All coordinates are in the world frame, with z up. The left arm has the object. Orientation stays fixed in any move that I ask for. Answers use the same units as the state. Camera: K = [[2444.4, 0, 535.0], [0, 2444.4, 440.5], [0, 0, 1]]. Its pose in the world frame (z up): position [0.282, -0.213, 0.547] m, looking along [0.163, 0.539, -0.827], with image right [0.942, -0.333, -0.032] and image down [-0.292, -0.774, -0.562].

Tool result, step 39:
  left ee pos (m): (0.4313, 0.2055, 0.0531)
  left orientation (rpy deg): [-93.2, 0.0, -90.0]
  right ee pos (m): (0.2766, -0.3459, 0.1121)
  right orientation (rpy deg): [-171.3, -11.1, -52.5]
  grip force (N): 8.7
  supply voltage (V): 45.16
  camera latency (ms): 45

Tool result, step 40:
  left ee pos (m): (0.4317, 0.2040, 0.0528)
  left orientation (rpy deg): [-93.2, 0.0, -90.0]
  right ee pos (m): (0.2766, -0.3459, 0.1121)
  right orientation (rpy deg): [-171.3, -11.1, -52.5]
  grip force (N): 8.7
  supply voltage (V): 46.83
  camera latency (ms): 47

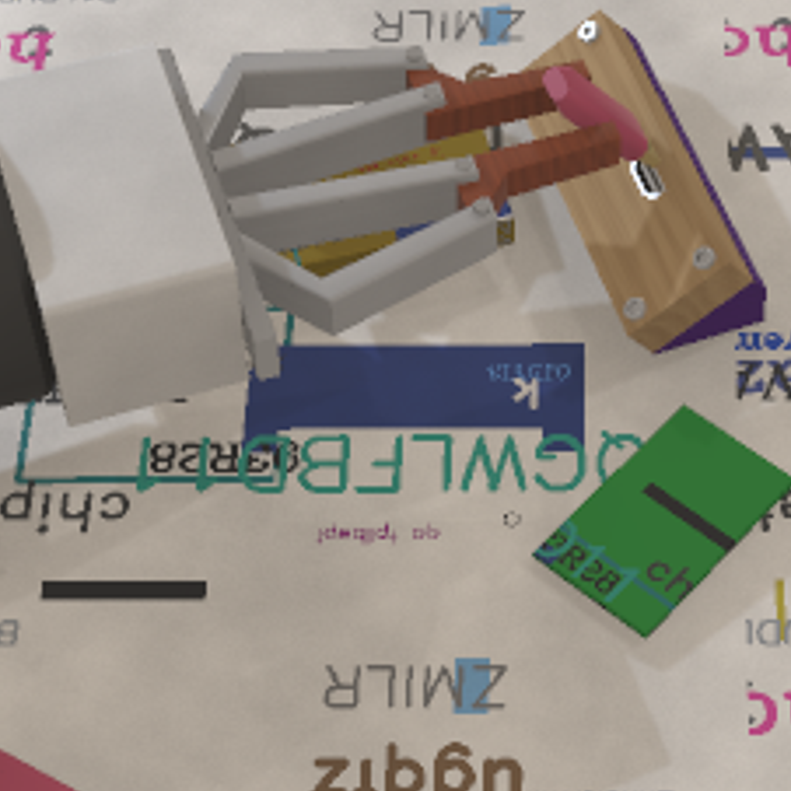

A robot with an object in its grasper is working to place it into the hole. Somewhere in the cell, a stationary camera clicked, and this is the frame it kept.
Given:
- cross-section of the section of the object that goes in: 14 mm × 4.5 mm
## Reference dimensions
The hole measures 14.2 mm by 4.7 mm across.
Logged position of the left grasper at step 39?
(0.4313, 0.2055, 0.0531)
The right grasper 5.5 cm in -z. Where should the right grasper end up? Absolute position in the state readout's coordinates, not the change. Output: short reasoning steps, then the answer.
Now at (0.2766, -0.3459, 0.1121)
Move by (0.0000, 0.0000, -0.0550)
x: 0.2766 + 0.0000 = 0.2766
y: -0.3459 + 0.0000 = -0.3459
z: 0.1121 - 0.0550 = 0.0571
Answer: (0.2766, -0.3459, 0.0571)
